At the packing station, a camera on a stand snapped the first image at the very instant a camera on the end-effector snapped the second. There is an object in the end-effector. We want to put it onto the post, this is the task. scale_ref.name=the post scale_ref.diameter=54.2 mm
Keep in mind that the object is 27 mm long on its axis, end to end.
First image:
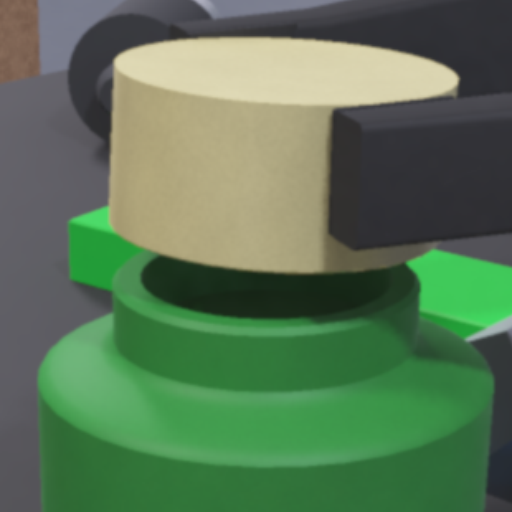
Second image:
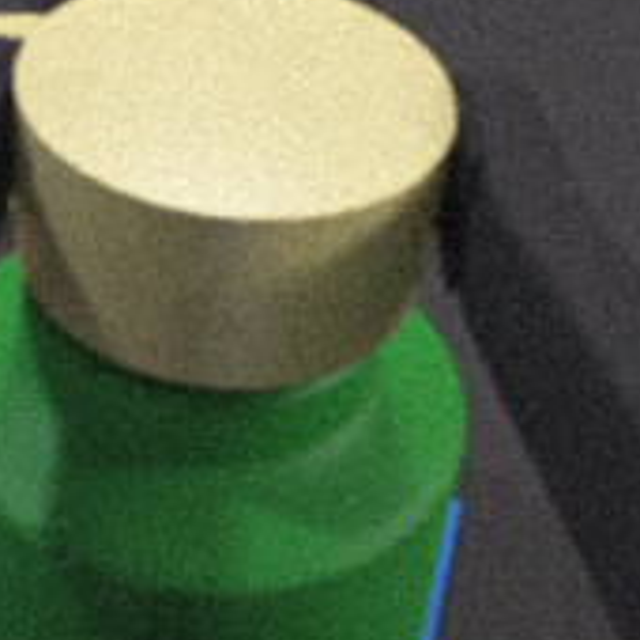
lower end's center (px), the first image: (273, 226)
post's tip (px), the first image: (265, 275)
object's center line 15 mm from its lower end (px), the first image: (279, 140)
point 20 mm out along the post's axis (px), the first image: (268, 164)
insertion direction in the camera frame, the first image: [0.02, 0.89, 0.45]
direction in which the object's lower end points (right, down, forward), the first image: [-0.03, 0.91, 0.42]
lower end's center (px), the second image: (216, 236)
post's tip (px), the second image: (202, 273)
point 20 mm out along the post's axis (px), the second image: (211, 159)
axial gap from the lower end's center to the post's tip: 8.3 mm
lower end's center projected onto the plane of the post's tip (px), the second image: (212, 282)
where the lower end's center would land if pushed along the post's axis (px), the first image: (272, 271)
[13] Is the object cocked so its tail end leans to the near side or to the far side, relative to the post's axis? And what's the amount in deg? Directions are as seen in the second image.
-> 4 degrees to the near side
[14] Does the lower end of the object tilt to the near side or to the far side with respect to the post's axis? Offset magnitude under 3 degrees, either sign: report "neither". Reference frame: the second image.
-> far side
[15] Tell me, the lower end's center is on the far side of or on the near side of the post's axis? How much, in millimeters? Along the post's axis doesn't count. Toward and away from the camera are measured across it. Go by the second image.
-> 2.0 mm to the near side
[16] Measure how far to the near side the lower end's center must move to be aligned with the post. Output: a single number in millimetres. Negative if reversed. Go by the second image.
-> -2.0
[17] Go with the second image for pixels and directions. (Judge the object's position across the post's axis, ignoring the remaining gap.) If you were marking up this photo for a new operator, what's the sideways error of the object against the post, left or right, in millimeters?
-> Right, 1.6 mm
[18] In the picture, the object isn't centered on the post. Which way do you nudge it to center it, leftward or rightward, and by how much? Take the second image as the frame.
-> Leftward, 1.6 mm
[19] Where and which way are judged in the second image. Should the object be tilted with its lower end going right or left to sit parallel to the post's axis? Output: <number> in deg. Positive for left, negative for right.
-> -1
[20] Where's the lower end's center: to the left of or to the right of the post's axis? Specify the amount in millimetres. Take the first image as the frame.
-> 1.2 mm right
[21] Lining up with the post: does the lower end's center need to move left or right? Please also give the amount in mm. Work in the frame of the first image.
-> 1.2 mm left
